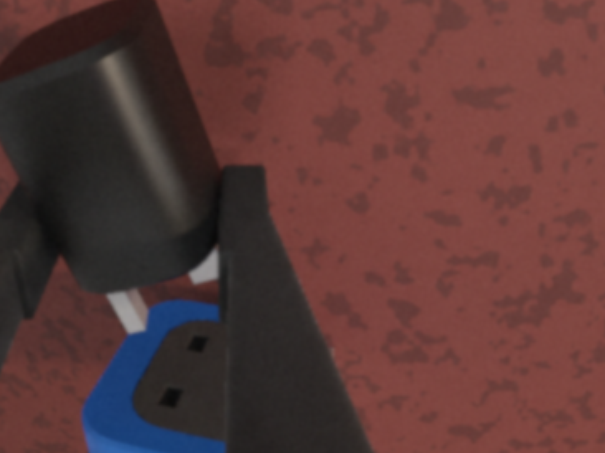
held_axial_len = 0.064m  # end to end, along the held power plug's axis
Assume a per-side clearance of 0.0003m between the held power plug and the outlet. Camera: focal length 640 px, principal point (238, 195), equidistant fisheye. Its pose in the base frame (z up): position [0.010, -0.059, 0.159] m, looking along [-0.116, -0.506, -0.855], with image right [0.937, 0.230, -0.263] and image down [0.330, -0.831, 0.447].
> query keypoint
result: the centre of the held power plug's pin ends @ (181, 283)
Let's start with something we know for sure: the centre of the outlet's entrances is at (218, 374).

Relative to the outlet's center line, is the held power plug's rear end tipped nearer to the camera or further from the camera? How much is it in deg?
nearer, 2°
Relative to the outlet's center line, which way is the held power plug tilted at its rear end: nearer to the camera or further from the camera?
nearer
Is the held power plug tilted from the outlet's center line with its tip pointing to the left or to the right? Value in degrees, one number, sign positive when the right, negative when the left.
18
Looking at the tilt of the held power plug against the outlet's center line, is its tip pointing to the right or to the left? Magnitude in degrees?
right, 18°
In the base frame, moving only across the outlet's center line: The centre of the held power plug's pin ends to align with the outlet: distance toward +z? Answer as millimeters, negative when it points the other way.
-2.5
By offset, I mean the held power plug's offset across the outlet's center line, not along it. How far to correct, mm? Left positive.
-8.3 mm
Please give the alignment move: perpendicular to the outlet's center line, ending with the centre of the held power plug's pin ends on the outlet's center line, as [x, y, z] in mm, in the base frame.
[7.7, 1.9, -2.5]
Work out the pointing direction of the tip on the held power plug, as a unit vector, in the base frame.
[0.50, -0.86, -0.14]
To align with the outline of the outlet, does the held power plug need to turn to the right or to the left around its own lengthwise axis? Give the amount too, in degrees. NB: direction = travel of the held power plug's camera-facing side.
left, 15°
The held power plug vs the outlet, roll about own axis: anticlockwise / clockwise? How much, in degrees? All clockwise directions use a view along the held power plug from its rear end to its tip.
anticlockwise, 15°
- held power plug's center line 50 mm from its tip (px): (94, 96)
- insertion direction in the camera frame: [0.00, 0.89, 0.46]
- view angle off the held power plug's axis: 55°
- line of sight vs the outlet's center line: 46°
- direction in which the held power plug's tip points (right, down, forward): [0.31, 0.81, 0.49]
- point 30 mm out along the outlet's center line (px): (216, 282)
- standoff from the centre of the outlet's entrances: 30.0 mm
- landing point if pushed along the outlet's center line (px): (187, 375)
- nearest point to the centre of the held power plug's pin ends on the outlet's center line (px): (216, 282)
